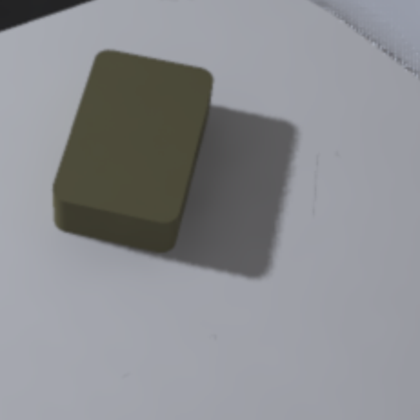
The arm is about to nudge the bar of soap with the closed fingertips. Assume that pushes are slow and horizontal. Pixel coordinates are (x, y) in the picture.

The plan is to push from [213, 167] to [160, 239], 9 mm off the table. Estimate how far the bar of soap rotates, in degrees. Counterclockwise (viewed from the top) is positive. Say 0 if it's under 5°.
-9
